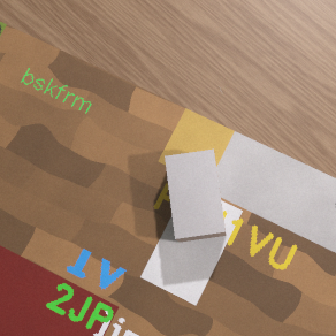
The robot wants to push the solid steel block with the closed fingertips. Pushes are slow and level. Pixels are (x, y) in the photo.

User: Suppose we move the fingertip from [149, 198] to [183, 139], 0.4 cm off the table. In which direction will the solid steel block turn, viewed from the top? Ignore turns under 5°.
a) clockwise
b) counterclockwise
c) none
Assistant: a
